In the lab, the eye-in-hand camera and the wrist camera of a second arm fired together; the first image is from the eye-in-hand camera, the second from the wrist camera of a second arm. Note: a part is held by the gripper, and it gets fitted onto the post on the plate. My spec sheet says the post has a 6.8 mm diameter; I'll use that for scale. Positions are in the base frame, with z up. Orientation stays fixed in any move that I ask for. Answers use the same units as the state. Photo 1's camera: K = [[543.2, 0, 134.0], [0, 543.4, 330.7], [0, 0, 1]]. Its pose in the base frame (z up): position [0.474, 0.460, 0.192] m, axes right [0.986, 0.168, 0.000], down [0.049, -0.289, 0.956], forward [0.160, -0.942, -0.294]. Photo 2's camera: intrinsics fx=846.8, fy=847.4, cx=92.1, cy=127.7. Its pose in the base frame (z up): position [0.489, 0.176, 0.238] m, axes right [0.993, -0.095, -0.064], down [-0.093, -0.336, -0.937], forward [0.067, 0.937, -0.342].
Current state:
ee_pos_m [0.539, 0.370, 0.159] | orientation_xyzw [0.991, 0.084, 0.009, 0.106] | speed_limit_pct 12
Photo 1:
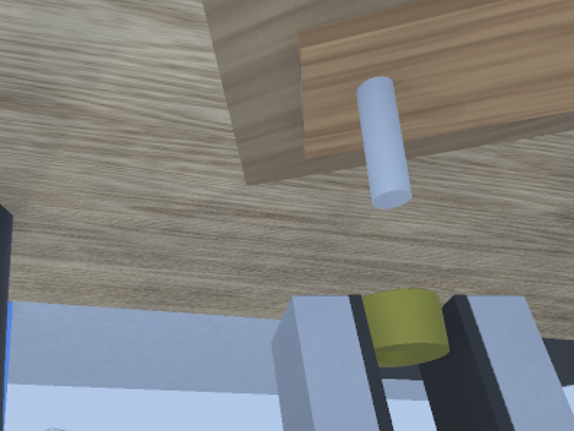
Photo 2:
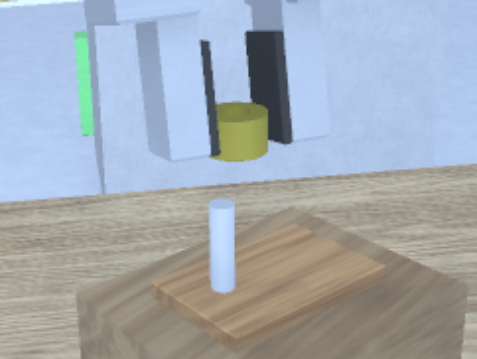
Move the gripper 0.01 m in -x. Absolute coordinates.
[0.529, 0.370, 0.159]
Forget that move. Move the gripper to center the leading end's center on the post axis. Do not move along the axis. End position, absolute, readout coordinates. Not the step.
[0.537, 0.377, 0.159]
